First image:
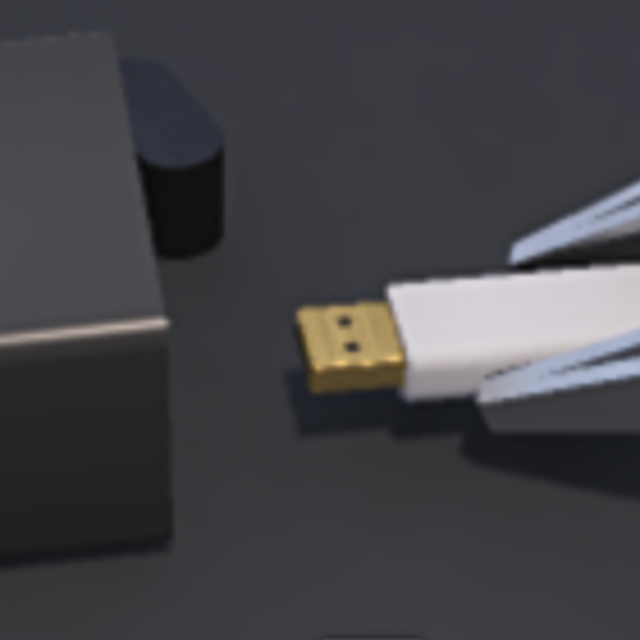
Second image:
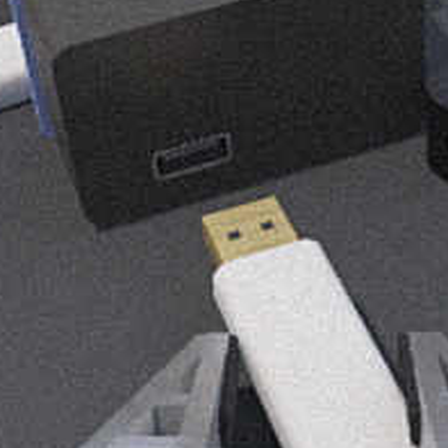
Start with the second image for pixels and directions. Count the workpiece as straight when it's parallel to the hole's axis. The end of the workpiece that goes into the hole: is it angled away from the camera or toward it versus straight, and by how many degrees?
Toward the camera, 2°
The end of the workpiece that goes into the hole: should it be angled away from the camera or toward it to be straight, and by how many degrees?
Away from the camera, 2°
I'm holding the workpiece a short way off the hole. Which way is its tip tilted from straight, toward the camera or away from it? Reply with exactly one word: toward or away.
toward
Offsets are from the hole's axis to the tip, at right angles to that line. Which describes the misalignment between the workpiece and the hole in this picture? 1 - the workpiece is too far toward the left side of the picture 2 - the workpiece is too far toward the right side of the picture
2
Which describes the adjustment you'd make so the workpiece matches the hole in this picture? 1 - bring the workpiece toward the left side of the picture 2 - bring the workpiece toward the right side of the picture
1
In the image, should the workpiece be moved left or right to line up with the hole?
Left
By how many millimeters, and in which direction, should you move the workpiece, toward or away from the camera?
2.8 mm away from the camera
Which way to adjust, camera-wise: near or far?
Far.
